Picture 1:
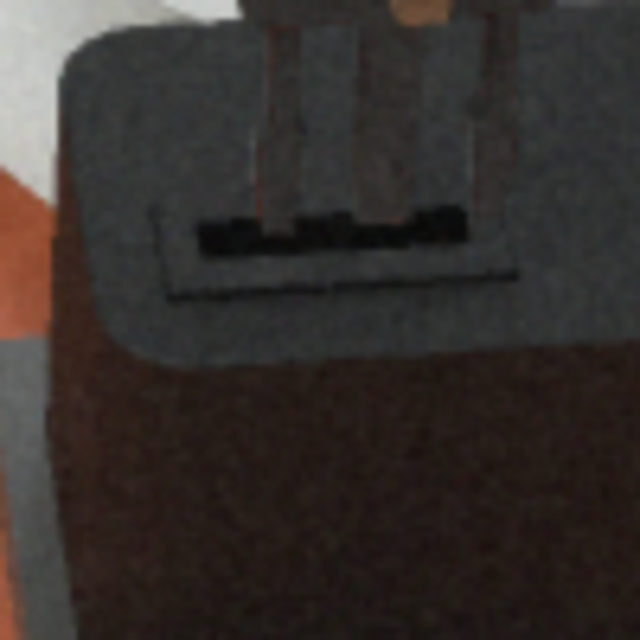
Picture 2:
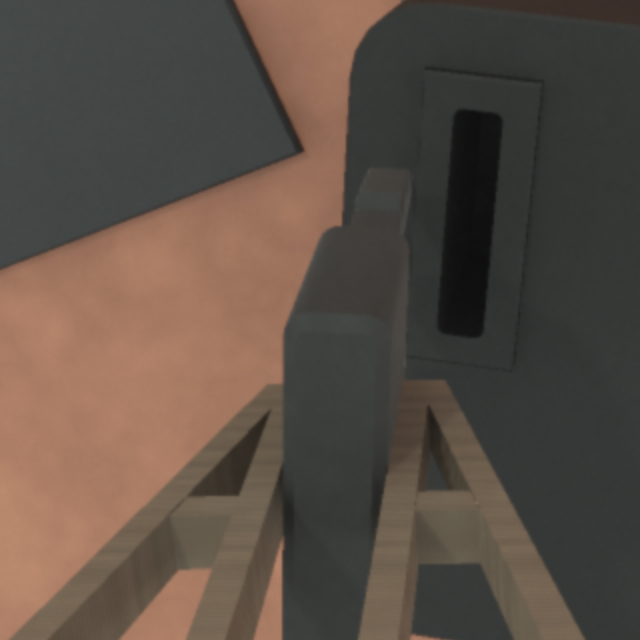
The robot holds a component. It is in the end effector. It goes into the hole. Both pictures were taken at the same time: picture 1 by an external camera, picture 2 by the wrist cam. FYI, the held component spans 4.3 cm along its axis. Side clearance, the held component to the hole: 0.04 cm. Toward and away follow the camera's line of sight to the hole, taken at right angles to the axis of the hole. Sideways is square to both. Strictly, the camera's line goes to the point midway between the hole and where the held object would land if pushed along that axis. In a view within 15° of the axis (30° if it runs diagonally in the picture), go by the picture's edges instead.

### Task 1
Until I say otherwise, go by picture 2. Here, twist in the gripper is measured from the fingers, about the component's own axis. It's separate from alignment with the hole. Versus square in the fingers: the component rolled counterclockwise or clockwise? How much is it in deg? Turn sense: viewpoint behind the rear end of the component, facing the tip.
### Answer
4.9° clockwise
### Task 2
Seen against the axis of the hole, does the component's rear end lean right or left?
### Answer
Right
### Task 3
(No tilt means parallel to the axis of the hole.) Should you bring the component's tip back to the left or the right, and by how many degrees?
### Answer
The right, 7.3°
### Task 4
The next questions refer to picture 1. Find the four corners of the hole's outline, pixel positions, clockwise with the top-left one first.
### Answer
[193, 221], [464, 204], [473, 243], [201, 260]
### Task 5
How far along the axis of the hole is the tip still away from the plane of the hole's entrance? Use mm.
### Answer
9.5 mm
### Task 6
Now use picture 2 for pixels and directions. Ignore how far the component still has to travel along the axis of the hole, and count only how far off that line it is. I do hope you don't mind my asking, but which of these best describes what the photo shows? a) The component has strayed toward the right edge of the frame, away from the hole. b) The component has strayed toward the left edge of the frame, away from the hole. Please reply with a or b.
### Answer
b
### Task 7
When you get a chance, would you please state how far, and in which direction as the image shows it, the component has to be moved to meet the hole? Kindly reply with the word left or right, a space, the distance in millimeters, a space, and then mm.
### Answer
right 5.4 mm
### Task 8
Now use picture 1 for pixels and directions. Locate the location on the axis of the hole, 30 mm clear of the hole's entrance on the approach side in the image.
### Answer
[352, 7]
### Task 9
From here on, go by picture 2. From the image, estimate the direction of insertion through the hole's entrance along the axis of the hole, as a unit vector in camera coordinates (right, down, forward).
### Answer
[0.13, -0.30, 0.95]
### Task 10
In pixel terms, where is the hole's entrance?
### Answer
[468, 226]
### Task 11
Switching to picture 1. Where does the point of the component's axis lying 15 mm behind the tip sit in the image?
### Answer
[388, 85]
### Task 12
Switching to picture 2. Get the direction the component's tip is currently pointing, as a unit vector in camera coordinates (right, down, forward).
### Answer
[0.00, -0.32, 0.95]
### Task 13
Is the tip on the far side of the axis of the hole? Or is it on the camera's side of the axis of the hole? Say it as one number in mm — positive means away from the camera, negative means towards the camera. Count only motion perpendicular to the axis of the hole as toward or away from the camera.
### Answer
+5.4
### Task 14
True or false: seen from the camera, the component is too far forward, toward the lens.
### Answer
False
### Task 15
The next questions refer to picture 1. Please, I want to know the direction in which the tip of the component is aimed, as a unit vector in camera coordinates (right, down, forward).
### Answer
[-0.03, 0.84, 0.54]
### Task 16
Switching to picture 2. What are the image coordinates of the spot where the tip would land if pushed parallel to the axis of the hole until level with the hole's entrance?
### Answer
[405, 242]
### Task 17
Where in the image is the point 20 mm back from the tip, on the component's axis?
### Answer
[366, 360]
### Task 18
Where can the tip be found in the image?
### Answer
[387, 273]
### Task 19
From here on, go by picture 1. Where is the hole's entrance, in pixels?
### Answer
[333, 232]
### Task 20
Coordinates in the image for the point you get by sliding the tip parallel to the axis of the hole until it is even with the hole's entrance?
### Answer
[373, 281]
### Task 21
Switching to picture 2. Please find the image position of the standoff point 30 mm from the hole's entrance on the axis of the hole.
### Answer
[415, 339]
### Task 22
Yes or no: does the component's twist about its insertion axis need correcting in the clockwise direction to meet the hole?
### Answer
Yes
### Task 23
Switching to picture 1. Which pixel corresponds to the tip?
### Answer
[380, 212]
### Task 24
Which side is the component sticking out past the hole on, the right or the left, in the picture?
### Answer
right
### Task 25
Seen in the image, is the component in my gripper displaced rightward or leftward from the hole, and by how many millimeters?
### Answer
Rightward, 4.4 mm
